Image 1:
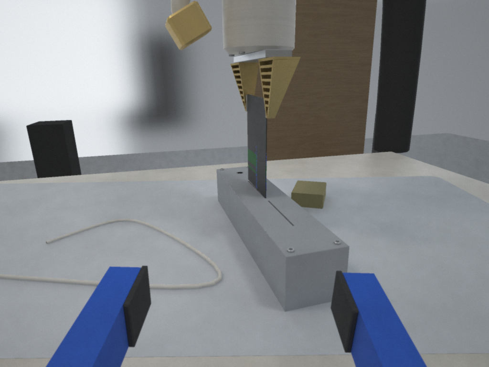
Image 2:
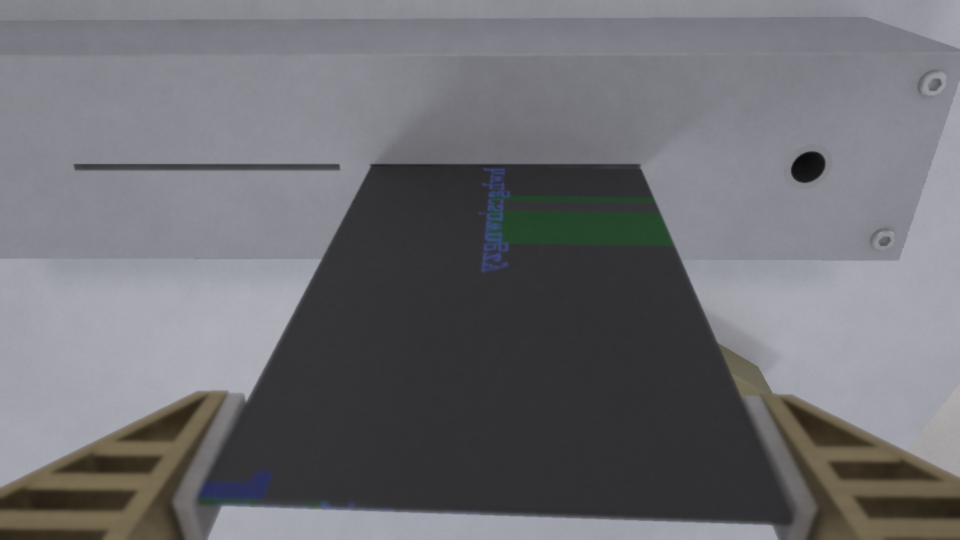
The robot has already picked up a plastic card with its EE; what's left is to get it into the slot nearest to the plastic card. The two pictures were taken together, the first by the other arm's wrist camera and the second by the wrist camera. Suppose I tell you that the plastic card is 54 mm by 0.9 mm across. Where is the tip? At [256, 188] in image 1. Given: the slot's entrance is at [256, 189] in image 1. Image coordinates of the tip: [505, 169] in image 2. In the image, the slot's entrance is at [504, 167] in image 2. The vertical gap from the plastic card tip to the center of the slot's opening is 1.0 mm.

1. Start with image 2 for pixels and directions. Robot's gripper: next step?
It's lined up and straight, so slide it straight in.
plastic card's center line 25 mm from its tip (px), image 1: [256, 163]
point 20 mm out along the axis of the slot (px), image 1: [256, 169]
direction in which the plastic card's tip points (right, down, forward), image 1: [0.01, 0.94, 0.33]
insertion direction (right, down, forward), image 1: [0.02, 0.95, 0.31]
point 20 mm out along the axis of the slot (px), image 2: [506, 207]
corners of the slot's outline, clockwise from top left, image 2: [374, 164], [636, 163], [635, 170], [375, 170]
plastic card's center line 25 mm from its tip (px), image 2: [502, 222]
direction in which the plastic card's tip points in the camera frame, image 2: [0.05, -0.49, 0.87]
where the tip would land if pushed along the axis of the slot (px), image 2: [504, 167]
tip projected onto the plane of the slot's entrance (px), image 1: [256, 189]
